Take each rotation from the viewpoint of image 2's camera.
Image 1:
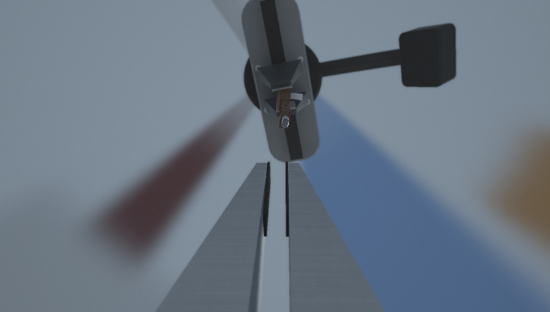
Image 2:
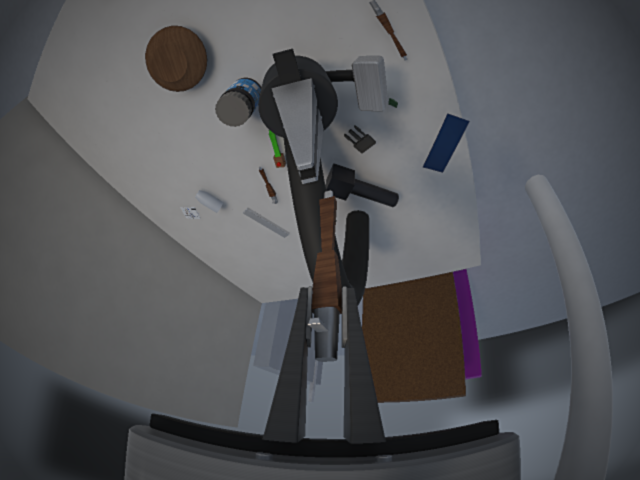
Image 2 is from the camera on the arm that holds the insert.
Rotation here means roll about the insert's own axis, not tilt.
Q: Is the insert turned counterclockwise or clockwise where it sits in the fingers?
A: counterclockwise
